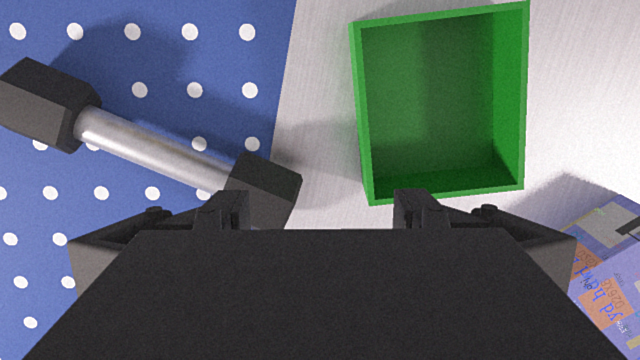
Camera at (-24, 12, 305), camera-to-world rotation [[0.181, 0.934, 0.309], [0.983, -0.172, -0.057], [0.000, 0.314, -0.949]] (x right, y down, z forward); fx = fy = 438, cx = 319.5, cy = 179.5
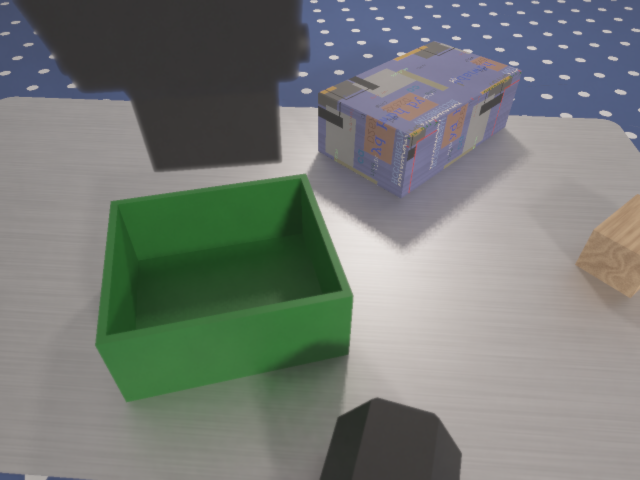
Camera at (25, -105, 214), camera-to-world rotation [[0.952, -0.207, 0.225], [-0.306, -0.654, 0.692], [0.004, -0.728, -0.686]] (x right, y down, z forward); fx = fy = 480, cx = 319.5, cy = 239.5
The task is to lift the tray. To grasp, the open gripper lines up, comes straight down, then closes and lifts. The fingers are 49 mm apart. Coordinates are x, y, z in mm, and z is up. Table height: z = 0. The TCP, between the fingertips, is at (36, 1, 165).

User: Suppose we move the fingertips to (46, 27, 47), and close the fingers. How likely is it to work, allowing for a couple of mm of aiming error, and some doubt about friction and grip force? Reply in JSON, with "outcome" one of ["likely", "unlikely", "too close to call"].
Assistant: {"outcome": "too close to call"}
